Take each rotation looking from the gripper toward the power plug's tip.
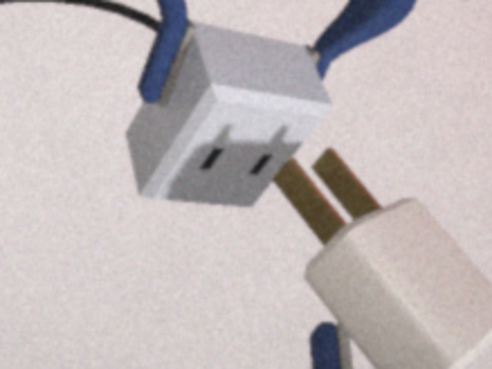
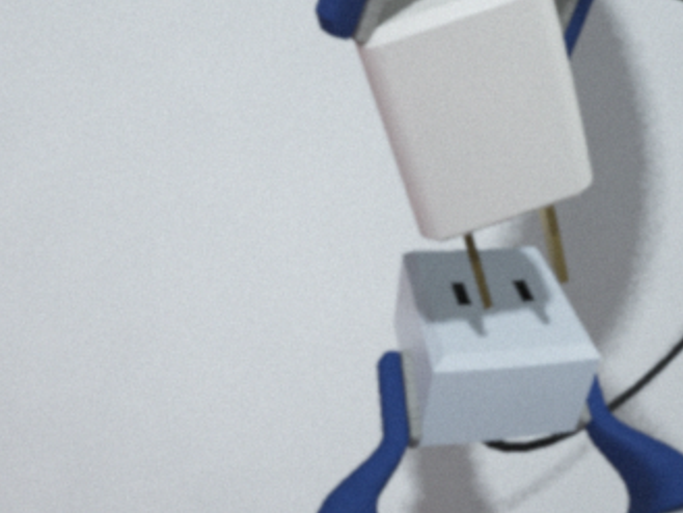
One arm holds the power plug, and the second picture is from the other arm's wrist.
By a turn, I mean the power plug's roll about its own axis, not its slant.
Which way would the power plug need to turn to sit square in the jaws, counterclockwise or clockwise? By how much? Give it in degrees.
counterclockwise, 33 deg
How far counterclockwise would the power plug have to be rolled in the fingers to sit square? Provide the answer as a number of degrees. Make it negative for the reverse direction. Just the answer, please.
33
